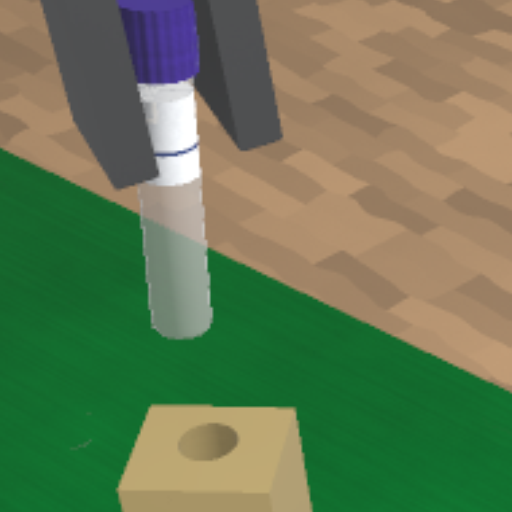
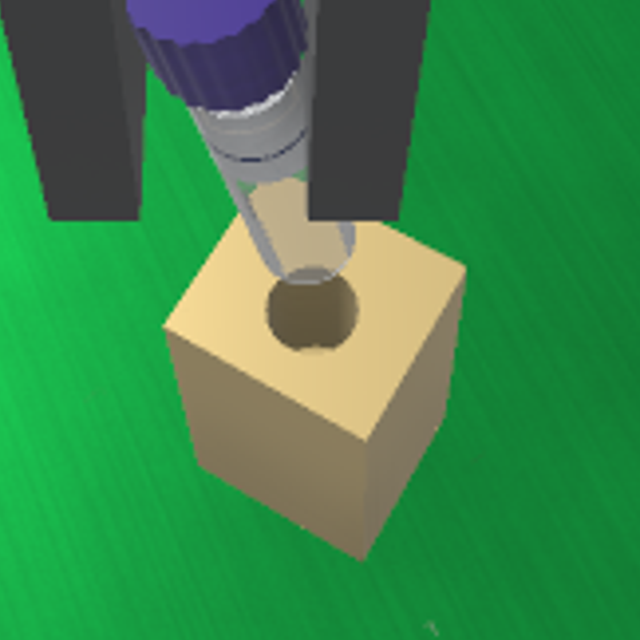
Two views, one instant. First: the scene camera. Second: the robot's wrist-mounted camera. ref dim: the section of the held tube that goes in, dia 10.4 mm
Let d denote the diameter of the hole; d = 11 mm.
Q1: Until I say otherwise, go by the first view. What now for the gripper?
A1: Swing the held tube's top 5.5° left and 5.7° towards the camera, pivoting on its leading end. Shift the held tube 2 mm towards the camera. Then slide it straight in.
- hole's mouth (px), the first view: (208, 442)
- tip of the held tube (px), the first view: (182, 326)
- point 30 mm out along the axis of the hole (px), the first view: (181, 309)
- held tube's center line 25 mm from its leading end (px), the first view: (170, 197)
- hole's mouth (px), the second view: (312, 309)
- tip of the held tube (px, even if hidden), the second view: (307, 240)
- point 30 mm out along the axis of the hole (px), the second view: (306, 199)
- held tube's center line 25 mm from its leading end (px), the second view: (271, 149)
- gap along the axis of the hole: 25 mm
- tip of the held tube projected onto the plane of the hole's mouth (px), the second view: (311, 327)
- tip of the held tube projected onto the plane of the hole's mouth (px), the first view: (204, 435)
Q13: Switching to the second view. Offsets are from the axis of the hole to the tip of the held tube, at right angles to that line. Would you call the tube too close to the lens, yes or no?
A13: Yes
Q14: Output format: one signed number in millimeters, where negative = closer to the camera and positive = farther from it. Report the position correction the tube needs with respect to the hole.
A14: 2
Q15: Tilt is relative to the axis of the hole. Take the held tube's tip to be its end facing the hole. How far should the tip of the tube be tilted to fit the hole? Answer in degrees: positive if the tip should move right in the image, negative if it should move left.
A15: -6.7°
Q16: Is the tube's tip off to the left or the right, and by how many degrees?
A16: The right, 6.7°
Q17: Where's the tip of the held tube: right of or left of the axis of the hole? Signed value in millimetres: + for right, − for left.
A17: 0
